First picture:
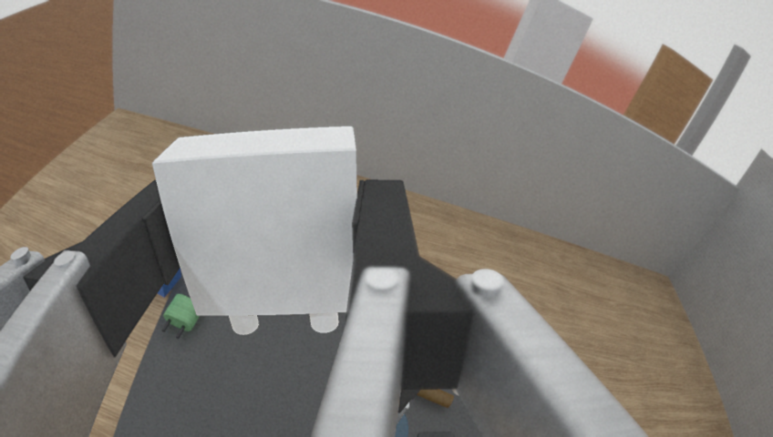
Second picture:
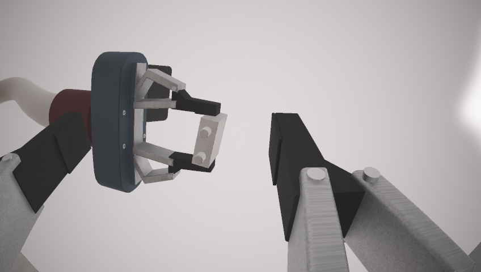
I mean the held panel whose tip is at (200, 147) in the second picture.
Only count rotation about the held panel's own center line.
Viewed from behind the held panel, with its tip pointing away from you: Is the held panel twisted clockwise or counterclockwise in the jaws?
counterclockwise

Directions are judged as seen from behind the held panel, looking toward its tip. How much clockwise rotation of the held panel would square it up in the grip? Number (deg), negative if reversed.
7

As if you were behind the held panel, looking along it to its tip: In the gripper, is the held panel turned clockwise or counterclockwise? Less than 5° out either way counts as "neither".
counterclockwise
